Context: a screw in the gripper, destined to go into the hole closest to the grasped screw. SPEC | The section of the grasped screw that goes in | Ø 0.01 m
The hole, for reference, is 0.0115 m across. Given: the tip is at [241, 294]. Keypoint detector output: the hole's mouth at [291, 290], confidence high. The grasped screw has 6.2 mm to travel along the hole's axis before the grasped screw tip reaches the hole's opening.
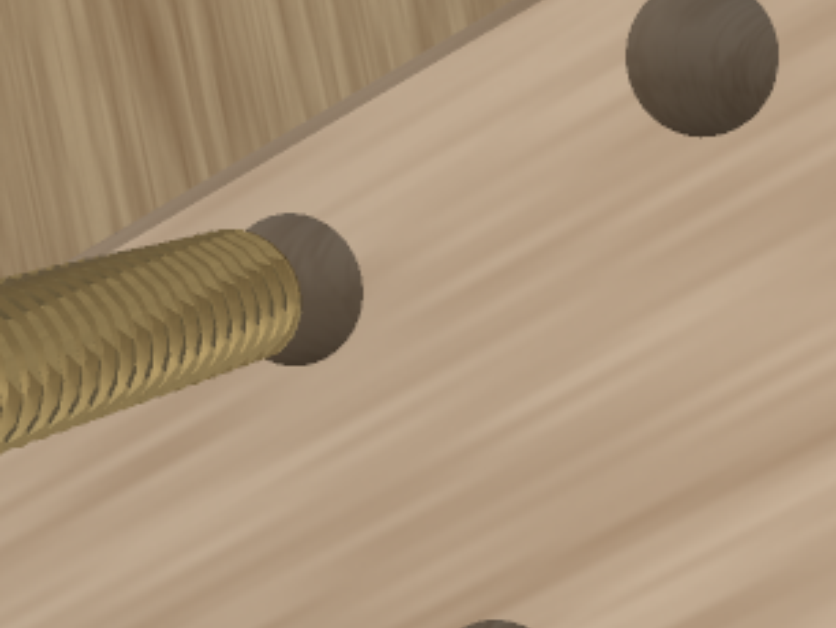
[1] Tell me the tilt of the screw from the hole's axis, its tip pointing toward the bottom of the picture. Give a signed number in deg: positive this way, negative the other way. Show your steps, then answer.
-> Tip at [241, 294]
20 mm back along its center line: [42, 352]
If it were straight, that would be at [37, 314]
The difference has a component of 38.4 px toward the bottom of the picture
At about 16.5 px/mm, that's 38.4 / 16.5 = 2.3 mm
Its back end leans asin(2.3 / 20) = 7° that way, so its tip points toward the top of the picture
Answer: -7
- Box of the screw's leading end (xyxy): [179, 228, 303, 360]
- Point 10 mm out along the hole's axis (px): [207, 298]
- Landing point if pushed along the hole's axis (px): [292, 289]
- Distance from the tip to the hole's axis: 0.0 mm
